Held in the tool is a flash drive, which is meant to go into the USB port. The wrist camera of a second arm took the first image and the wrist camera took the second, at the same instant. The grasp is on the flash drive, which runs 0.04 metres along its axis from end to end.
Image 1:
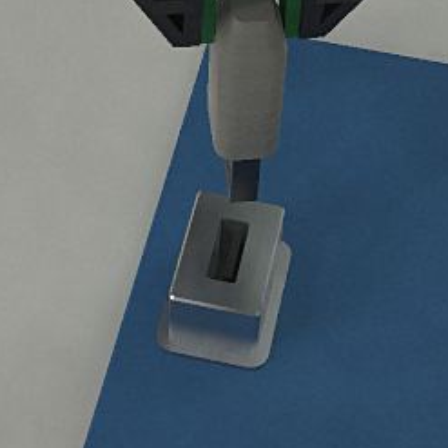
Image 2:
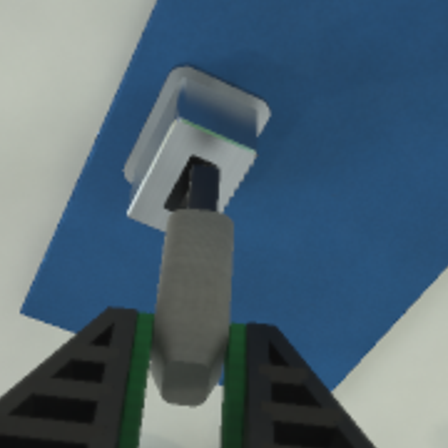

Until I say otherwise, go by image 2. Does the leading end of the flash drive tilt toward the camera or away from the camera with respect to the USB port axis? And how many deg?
0°

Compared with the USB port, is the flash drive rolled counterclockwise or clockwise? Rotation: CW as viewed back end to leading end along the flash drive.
Counterclockwise

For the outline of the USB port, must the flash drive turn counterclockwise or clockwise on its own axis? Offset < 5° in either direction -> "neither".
Clockwise

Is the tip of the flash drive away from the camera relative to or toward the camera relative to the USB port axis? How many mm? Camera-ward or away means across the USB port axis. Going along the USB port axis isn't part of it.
6.8 mm toward

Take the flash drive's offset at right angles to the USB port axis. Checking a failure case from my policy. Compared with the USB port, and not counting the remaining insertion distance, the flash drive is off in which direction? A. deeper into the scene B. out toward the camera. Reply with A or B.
B
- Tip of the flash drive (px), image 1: (238, 173)
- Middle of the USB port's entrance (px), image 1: (228, 250)
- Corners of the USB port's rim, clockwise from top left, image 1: (221, 217), (250, 223), (235, 283), (205, 277)
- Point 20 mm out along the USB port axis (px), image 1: (233, 176)
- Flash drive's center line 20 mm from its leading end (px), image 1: (244, 92)
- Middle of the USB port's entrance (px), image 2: (189, 187)
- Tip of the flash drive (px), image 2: (202, 197)
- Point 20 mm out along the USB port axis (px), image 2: (181, 263)
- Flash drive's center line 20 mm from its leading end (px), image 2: (194, 281)
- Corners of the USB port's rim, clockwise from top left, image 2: (191, 153), (218, 165), (187, 218), (162, 207)
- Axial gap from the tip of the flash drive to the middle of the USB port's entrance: 11.7 mm
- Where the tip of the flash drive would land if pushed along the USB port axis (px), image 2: (206, 154)
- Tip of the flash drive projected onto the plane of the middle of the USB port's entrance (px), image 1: (235, 215)
